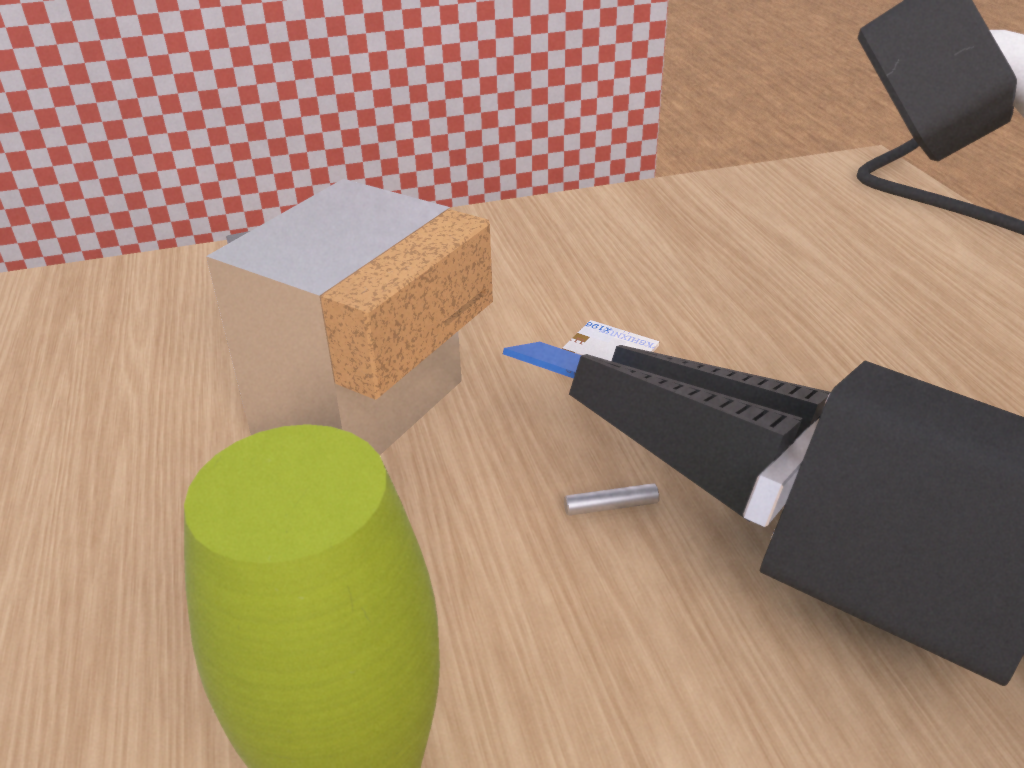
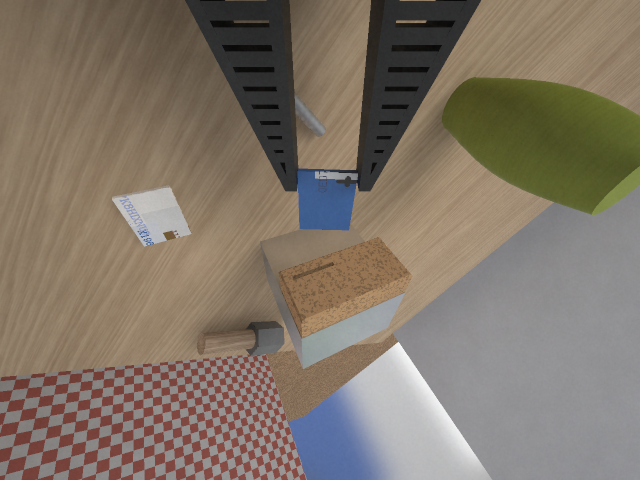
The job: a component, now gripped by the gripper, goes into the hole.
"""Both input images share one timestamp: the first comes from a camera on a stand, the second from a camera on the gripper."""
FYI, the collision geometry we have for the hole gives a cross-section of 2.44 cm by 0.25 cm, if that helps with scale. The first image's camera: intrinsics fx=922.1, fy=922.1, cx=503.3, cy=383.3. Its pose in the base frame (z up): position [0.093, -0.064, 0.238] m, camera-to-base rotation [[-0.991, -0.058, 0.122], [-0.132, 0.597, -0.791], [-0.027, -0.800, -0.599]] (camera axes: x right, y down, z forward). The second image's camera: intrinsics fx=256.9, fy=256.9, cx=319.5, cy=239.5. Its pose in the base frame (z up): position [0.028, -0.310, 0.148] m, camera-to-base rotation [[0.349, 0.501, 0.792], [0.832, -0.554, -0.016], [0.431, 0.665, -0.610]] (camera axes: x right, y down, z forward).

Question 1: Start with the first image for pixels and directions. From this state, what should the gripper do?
Turn the component 26 degrees counterclockwise, as seen from its tail end. Move the component 6.8 mm up in the image and 3.1 mm farther from the camera. Then push it straight in.
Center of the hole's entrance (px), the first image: [465, 307]
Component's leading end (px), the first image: [521, 347]
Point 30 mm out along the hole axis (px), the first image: [541, 332]
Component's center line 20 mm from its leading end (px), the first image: [575, 365]
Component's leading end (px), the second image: [324, 228]
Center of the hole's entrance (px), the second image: [313, 270]
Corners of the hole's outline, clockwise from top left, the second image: [292, 276], [332, 261], [334, 265], [293, 280]
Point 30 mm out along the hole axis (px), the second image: [314, 231]
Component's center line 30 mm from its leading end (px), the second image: [327, 174]
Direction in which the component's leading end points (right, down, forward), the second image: [-0.03, 0.69, 0.73]
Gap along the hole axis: 26.2 mm
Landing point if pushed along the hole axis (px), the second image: [322, 262]
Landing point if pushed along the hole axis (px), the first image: [454, 325]
